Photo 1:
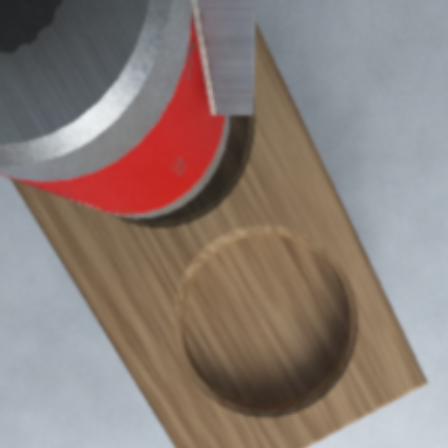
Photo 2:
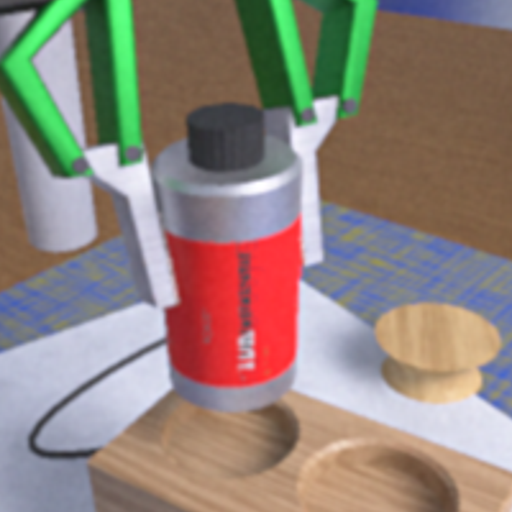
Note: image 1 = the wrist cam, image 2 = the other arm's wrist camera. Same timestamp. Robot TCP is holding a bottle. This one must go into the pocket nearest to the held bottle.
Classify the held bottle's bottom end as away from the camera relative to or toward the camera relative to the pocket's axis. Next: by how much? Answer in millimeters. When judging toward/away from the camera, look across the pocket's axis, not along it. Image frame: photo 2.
Toward, 4 mm
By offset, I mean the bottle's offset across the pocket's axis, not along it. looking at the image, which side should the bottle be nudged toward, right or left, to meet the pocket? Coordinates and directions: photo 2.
left
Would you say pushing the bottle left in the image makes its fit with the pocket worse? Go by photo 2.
No
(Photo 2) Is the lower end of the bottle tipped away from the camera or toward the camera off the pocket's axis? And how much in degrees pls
0 degrees
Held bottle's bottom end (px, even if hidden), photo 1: (132, 112)
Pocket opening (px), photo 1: (153, 118)
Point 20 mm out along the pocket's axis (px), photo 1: (138, 98)
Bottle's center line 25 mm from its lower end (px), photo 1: (102, 80)
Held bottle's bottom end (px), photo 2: (232, 375)
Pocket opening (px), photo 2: (228, 428)
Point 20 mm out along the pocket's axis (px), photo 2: (226, 385)
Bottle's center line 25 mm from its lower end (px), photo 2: (230, 315)
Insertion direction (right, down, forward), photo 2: [0.05, 0.79, 0.61]
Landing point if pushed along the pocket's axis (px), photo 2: (233, 435)
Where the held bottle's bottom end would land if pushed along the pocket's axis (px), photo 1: (154, 138)
